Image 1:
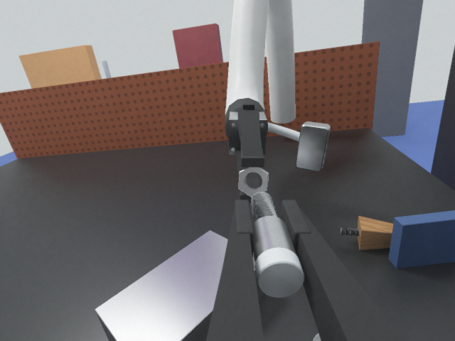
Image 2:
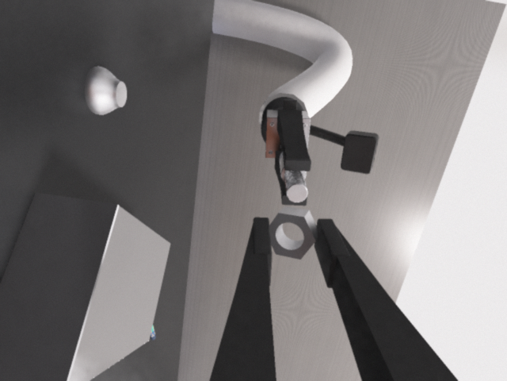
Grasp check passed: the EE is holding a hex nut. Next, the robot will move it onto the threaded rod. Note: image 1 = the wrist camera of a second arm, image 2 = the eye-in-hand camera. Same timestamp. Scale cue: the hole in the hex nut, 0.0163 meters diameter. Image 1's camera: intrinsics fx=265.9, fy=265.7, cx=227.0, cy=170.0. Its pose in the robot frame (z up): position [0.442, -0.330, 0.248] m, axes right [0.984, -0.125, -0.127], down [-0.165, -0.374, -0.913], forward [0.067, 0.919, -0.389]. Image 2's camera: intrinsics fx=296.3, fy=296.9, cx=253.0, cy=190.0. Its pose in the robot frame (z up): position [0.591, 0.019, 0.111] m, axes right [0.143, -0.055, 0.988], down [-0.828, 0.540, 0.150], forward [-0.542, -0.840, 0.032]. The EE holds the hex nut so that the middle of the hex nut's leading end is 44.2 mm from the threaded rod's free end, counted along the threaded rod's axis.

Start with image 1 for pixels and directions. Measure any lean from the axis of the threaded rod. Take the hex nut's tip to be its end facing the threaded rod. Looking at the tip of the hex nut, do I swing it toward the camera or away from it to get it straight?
Away

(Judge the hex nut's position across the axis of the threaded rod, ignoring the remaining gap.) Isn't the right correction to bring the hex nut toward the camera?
Yes

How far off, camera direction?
4.2 mm too far from the camera.

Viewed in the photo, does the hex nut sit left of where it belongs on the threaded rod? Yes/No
Yes
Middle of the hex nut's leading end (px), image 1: [253, 181]
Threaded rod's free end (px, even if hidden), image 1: [261, 200]
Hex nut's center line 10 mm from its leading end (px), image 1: [254, 180]
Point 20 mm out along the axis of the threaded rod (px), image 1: [258, 188]
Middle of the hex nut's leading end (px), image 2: [295, 228]
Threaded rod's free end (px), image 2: [297, 193]
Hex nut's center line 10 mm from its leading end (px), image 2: [291, 234]
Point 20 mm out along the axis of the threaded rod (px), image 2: [299, 206]
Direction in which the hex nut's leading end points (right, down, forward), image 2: [0.37, -0.23, 0.90]
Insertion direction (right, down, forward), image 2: [0.05, -0.43, 0.90]
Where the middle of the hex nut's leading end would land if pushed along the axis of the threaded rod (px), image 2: [290, 195]
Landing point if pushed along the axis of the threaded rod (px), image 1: [258, 206]

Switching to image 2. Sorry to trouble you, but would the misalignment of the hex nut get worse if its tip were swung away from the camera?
Yes

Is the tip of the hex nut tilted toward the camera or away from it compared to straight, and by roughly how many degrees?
Away from the camera, 15°

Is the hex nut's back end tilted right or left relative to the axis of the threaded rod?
Left

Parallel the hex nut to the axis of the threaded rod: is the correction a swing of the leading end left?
Yes
